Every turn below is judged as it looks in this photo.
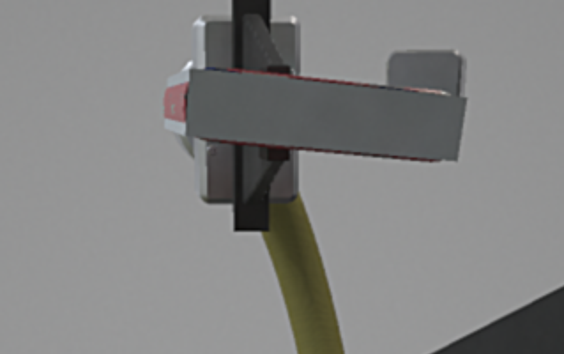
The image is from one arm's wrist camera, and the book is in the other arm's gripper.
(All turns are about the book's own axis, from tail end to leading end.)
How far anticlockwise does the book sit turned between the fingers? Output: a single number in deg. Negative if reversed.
-5

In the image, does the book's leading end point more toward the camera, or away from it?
Toward

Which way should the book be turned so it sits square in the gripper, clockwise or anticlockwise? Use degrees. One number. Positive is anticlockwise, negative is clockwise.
+5
